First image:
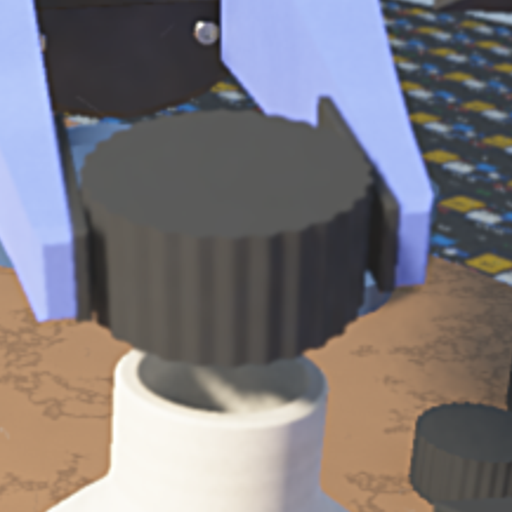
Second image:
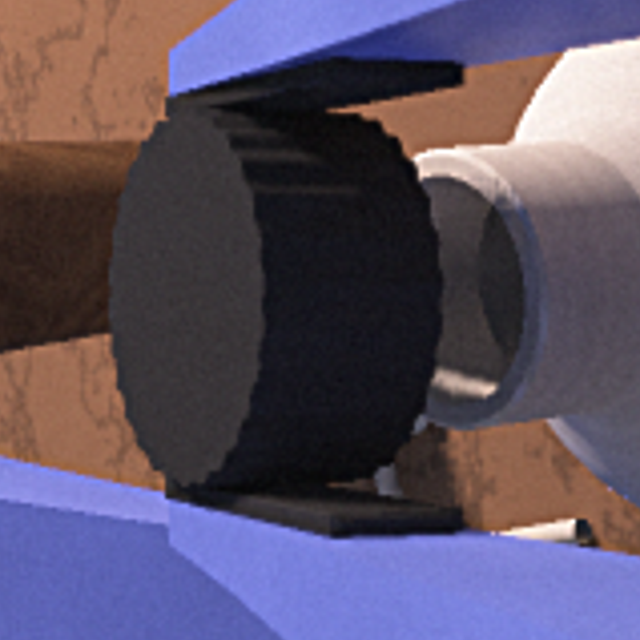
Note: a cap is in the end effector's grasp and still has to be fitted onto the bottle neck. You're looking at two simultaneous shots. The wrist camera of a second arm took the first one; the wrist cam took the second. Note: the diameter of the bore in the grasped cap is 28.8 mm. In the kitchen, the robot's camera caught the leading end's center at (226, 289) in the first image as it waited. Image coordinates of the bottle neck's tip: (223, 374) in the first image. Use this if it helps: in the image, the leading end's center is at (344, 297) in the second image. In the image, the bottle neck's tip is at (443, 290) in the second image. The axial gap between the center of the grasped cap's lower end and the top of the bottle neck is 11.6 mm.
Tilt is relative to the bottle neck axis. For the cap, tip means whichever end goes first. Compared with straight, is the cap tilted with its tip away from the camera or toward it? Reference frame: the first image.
It's tilted with its tip away from the camera.
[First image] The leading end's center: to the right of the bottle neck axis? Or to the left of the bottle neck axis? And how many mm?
0 mm
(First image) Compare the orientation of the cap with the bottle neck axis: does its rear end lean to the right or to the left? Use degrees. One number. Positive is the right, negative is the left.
-3
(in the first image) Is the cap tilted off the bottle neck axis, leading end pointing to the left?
no
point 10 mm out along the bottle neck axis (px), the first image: (228, 301)
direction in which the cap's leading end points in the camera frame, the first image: [-0.02, 0.87, 0.50]
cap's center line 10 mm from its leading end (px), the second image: (246, 297)
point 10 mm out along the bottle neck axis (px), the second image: (358, 300)
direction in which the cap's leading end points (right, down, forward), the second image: [0.96, 0.00, 0.28]
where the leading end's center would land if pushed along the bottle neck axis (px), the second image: (443, 286)
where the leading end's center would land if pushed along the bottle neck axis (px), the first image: (219, 374)
